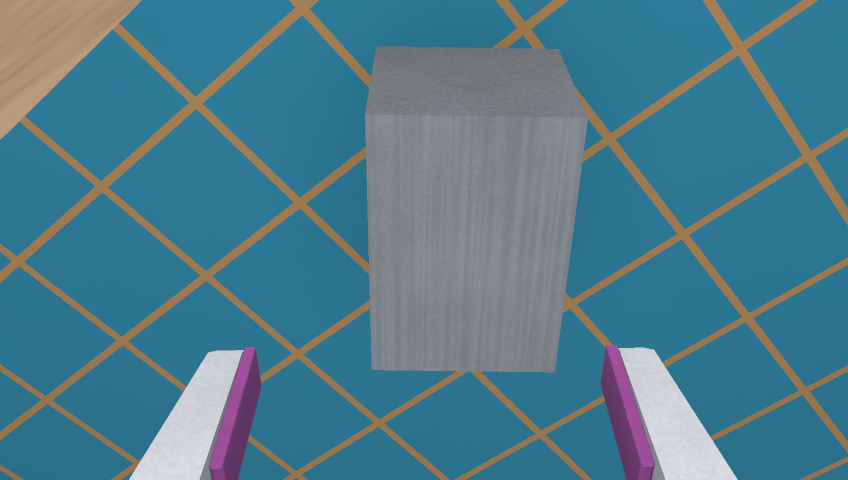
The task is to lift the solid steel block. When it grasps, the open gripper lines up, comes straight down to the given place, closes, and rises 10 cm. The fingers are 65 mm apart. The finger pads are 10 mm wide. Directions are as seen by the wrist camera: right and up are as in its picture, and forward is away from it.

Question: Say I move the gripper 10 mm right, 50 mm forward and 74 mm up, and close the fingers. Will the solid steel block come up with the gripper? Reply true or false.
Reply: false

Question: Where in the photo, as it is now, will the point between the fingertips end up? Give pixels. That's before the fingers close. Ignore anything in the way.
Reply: (467, 40)

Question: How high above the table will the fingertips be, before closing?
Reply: 12 mm

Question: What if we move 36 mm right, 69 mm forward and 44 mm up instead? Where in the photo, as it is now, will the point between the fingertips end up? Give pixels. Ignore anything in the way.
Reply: (561, 165)

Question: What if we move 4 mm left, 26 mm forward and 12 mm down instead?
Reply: (412, 400)

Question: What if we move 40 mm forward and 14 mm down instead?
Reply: (429, 396)
